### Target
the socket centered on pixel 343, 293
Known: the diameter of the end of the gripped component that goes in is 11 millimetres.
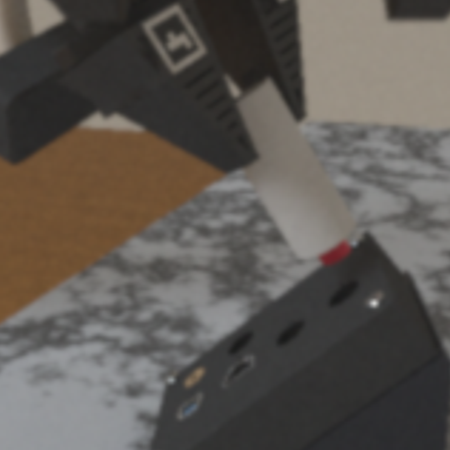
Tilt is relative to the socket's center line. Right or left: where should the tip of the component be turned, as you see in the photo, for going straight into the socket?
right
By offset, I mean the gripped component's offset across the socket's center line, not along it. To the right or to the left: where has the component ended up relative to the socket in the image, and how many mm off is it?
To the right, 6.3 mm
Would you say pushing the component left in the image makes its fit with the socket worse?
No
